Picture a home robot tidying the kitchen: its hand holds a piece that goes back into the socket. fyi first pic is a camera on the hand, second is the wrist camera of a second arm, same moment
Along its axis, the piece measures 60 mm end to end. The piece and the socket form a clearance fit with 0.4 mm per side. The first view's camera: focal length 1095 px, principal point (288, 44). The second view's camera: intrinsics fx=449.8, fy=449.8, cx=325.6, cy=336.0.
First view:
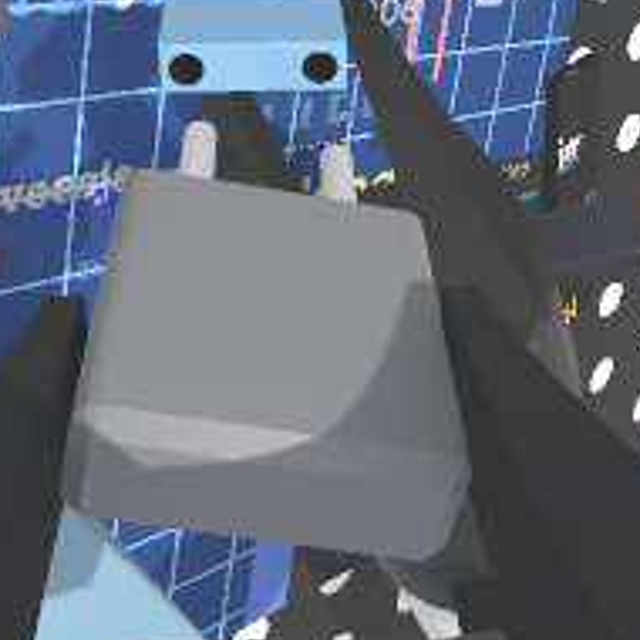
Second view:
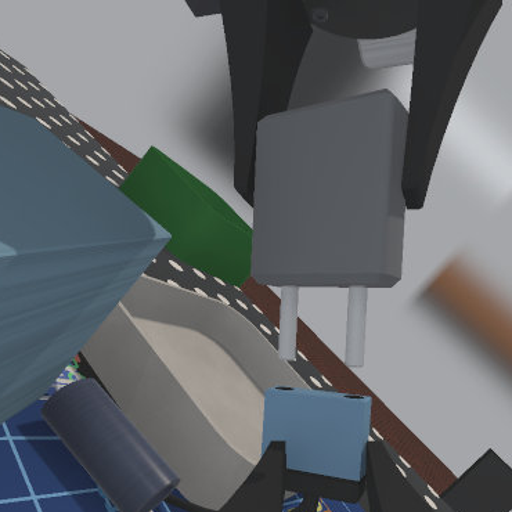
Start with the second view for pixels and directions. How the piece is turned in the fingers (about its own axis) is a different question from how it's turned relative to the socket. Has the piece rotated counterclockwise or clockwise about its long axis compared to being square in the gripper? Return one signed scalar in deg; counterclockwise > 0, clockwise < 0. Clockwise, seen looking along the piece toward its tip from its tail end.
-12

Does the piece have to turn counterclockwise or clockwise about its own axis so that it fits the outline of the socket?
Counterclockwise

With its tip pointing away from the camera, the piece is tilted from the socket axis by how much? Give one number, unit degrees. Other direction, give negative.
-1

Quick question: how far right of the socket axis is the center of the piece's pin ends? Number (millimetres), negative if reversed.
-0.4

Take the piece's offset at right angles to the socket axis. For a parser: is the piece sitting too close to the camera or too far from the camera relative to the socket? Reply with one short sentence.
It is too close to the camera.

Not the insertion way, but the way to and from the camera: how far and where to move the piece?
7.7 mm farther from the camera

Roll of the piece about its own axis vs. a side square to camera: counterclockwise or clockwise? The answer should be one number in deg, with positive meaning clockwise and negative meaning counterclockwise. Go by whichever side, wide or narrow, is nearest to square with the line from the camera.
30

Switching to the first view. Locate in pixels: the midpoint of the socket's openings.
(253, 68)

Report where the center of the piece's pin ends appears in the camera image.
(268, 144)

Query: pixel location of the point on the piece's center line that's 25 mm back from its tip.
(267, 256)

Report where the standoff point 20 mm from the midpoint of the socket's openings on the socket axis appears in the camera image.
(253, 143)

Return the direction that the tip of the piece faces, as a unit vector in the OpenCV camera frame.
[-0.01, -0.45, 0.89]

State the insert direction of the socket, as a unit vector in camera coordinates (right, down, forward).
[-0.03, -0.45, 0.89]

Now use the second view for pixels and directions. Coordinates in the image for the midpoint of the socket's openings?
(318, 392)

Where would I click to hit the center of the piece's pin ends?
(318, 363)

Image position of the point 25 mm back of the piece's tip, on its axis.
(324, 260)

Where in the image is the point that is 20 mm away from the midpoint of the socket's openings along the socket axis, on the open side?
(323, 316)

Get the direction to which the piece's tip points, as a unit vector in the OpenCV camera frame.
[-0.05, 1.00, 0.03]

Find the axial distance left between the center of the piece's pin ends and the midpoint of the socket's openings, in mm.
8.4

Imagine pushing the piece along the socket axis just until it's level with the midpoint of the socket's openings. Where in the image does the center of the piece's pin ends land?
(316, 397)

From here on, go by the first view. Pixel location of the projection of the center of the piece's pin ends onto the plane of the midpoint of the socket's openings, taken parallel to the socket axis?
(267, 113)
